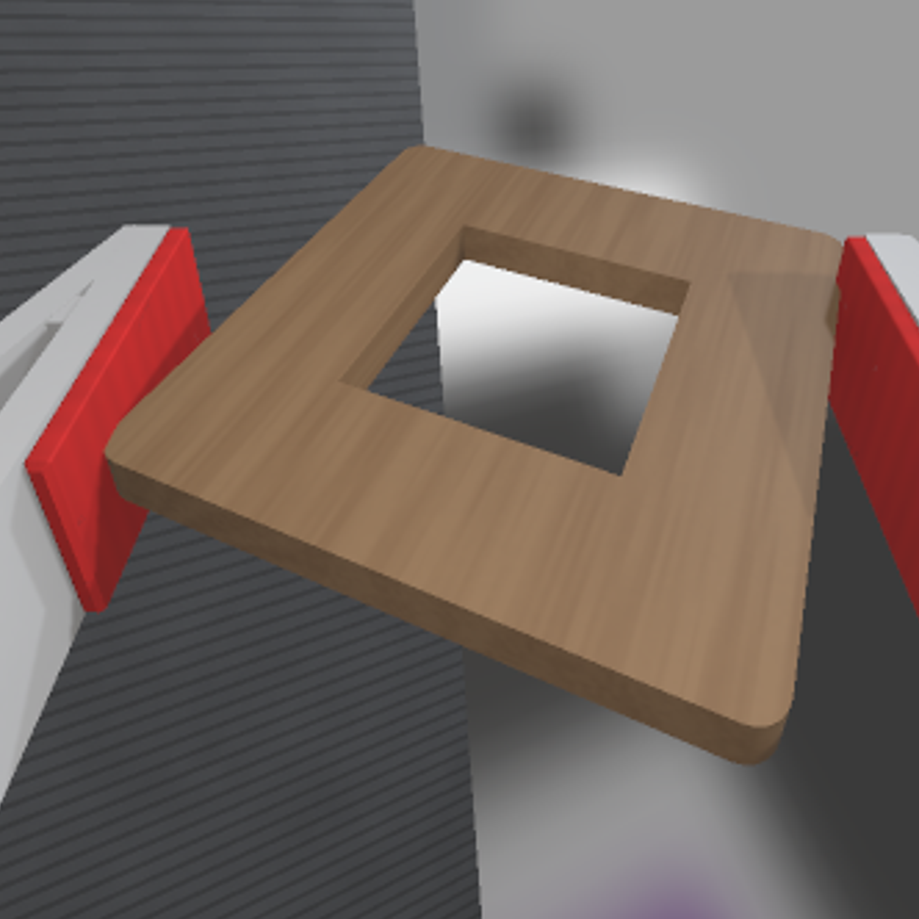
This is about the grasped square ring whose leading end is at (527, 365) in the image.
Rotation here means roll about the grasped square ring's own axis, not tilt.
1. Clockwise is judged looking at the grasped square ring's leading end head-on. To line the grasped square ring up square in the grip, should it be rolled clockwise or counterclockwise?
clockwise
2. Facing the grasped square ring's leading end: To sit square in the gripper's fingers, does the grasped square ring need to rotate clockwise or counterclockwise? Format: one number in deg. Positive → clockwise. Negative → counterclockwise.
+22
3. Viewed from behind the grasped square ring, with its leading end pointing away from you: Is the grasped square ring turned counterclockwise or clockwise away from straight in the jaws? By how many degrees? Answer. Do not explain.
clockwise, 22 degrees
